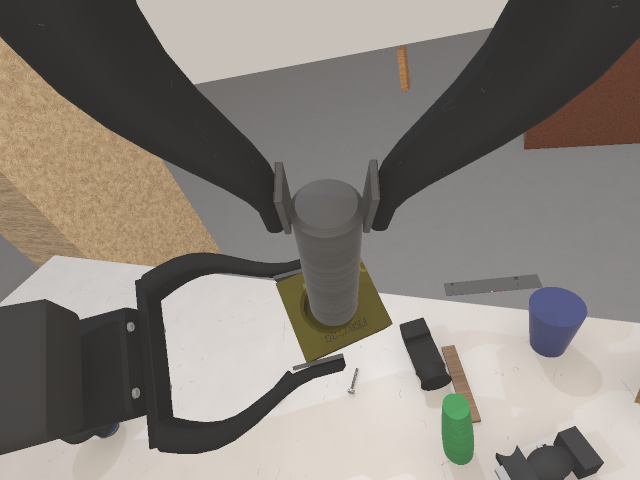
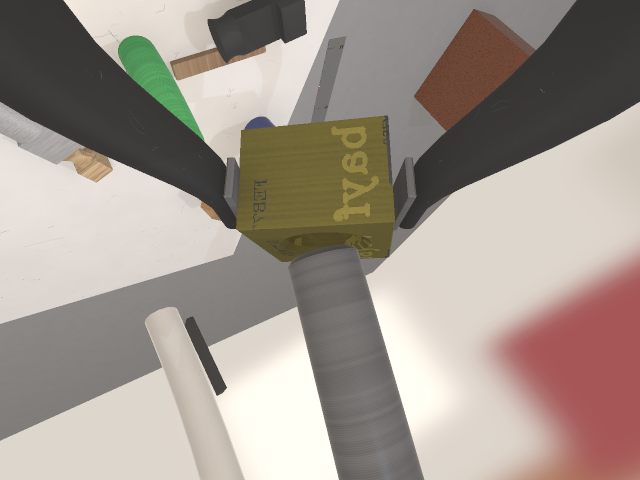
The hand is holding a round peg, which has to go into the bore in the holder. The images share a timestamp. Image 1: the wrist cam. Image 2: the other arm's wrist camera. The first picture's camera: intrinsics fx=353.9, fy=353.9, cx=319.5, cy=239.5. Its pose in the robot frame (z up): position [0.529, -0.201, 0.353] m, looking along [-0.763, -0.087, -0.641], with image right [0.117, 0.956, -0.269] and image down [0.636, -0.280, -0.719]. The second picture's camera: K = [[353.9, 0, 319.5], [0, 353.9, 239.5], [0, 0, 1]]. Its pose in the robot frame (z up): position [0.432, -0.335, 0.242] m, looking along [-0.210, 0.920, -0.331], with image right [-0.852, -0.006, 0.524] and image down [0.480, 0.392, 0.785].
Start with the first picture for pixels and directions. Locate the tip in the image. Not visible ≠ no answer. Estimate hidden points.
x=333, y=304

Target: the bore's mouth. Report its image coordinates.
x=328, y=304

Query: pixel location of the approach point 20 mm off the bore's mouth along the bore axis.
x=328, y=297

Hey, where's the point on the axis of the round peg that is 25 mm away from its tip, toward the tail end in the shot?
x=332, y=284

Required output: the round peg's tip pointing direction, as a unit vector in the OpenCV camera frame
[0.06, 0.54, 0.84]

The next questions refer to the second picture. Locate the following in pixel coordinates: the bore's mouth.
x=325, y=244

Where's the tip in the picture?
x=321, y=254

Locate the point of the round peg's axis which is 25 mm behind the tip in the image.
x=340, y=325

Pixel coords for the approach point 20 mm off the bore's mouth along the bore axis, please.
x=326, y=304

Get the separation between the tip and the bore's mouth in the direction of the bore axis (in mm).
2.7

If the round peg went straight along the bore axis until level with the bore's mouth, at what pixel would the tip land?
x=321, y=246

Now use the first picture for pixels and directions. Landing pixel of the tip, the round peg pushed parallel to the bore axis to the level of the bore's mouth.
x=333, y=305

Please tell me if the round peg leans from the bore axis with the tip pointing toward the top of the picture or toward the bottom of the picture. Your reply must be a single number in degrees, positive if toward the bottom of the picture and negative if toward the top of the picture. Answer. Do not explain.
14

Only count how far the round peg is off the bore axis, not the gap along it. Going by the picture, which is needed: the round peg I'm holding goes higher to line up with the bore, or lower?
higher

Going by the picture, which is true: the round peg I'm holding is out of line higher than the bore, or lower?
lower

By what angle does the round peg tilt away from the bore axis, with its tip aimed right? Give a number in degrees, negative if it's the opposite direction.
2

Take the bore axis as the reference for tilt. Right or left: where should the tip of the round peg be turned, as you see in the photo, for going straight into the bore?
left
